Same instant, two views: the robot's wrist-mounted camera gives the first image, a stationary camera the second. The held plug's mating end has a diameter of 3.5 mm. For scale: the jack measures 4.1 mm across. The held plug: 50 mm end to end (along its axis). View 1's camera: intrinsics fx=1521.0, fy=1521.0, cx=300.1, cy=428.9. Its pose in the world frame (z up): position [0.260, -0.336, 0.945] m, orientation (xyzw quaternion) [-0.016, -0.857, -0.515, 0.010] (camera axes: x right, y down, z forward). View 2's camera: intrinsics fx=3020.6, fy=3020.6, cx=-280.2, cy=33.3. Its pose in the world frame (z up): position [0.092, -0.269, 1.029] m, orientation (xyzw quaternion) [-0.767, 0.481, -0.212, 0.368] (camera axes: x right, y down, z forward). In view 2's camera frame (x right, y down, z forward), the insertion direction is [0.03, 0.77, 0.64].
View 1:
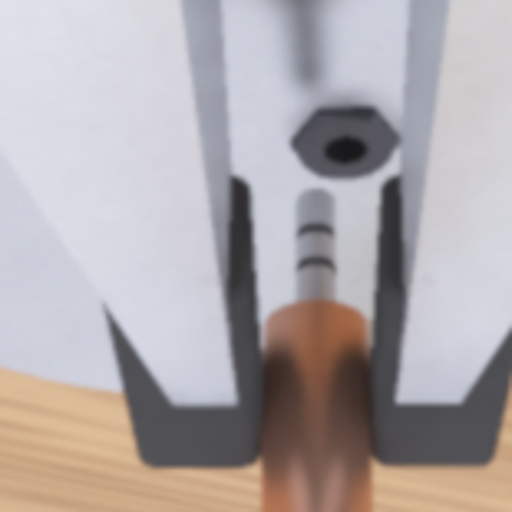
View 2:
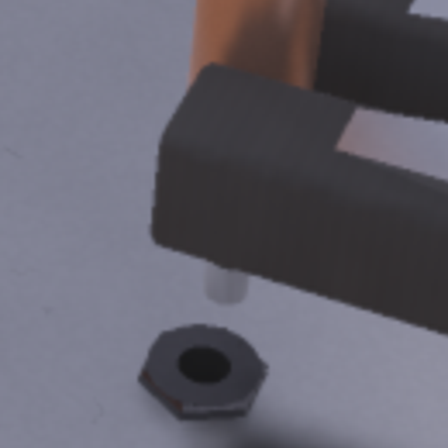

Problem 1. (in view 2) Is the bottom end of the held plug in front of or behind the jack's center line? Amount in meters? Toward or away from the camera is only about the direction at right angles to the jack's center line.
0.003 m behind
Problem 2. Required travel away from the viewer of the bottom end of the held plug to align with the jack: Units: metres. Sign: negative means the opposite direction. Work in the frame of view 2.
-0.003
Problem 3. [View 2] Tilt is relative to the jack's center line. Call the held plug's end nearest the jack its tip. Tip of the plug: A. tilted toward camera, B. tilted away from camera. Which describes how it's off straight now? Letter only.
A
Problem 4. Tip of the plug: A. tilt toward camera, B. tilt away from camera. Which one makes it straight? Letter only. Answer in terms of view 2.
B
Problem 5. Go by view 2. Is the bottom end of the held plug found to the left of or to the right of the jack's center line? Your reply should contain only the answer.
right
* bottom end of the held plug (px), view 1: (315, 195)
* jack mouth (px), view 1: (345, 150)
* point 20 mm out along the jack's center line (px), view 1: (356, 336)
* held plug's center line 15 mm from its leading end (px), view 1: (316, 338)
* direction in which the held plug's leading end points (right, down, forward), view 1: [0.00, -0.88, 0.47]
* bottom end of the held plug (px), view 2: (224, 294)
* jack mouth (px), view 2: (204, 365)
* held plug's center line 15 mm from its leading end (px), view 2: (242, 146)
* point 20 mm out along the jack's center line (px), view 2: (223, 176)
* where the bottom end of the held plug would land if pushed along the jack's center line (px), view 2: (219, 341)
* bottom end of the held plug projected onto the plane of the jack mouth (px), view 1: (313, 149)
